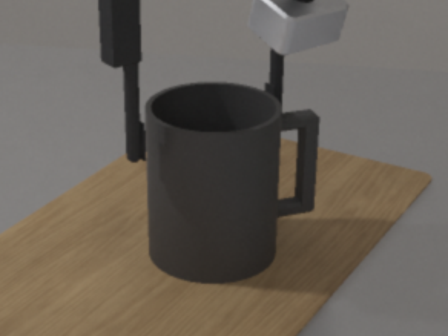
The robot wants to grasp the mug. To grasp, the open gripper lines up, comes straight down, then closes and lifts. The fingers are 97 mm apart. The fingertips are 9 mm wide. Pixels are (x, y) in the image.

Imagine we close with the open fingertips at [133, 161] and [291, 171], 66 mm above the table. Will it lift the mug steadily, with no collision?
Yes
